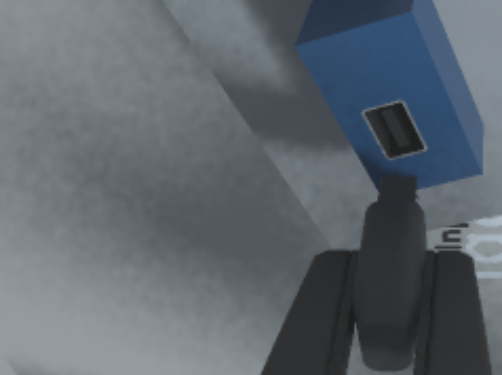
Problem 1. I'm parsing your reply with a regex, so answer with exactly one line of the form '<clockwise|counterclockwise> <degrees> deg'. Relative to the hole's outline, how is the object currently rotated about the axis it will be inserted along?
clockwise 18 deg

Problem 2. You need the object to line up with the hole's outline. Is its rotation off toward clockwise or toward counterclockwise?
It's off toward clockwise.

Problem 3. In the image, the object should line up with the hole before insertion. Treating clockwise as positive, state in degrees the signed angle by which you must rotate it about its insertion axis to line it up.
-18°

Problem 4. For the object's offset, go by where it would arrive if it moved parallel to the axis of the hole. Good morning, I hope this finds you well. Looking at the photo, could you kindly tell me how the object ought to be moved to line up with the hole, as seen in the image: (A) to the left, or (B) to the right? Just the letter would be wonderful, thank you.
A

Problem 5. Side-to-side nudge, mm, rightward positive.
-2.9 mm

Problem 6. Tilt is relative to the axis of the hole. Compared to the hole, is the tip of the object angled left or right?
Left.

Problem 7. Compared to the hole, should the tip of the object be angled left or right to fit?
Right.

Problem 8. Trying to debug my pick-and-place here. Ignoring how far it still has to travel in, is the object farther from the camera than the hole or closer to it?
Farther
